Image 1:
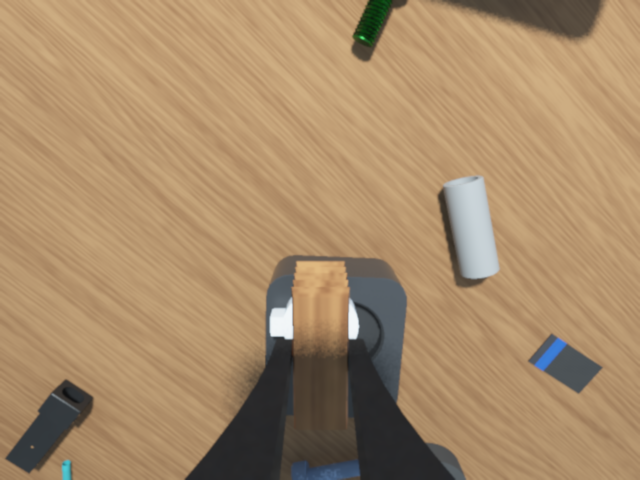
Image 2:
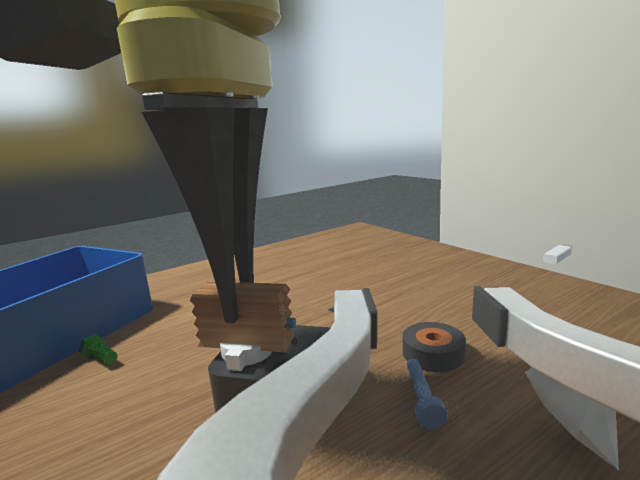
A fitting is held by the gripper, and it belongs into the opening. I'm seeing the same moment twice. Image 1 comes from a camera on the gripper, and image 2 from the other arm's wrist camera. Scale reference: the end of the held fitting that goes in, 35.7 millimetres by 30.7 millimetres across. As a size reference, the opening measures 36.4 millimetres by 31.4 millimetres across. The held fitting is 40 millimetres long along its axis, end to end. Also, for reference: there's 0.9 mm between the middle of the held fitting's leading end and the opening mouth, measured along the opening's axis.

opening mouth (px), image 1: [346, 336]
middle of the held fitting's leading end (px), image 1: [320, 316]
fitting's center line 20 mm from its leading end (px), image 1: [320, 338]
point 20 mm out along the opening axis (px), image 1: [349, 360]
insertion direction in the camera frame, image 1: [0.00, -0.24, 0.97]
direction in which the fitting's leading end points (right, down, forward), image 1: [0.00, -0.24, 0.97]
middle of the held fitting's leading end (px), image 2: [248, 351]
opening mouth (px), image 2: [270, 343]
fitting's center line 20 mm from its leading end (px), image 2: [244, 321]
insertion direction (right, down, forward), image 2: [0.06, 0.96, 0.29]
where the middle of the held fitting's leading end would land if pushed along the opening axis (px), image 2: [248, 352]
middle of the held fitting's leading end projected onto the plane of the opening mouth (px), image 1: [320, 315]

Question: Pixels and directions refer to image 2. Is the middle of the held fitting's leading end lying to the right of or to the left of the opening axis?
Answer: left

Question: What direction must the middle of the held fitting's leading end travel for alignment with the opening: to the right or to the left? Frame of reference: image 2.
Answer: right

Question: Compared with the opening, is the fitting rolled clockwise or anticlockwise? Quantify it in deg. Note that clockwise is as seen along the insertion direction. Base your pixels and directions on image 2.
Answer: 2.4° anticlockwise

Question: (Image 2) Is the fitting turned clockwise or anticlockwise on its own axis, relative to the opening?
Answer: anticlockwise

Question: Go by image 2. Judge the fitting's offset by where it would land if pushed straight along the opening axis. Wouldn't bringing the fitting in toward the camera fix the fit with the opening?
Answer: No

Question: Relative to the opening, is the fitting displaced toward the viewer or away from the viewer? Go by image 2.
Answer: Toward the viewer

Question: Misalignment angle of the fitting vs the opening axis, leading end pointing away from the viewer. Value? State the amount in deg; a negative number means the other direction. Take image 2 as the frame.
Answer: 0.0

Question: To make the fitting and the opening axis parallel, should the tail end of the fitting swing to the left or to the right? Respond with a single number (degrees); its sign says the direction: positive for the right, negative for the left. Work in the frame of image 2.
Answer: 0.0

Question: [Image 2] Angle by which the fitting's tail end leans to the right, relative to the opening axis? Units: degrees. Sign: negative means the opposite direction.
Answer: 0.0

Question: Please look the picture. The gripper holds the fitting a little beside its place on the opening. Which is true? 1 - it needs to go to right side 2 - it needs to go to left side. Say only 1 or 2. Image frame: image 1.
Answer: 1
